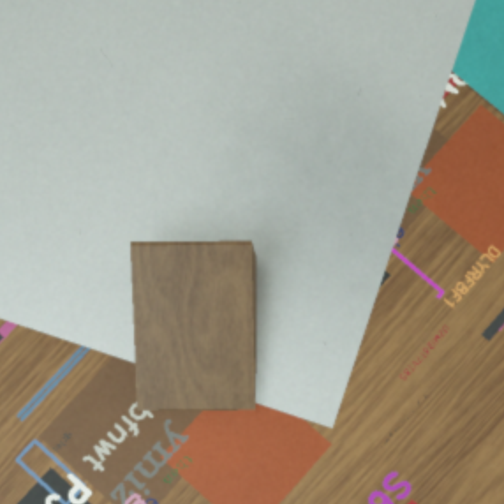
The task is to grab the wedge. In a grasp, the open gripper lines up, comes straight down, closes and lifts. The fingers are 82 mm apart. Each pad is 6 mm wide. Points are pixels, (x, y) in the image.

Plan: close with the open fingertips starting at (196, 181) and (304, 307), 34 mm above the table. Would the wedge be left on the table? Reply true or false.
true
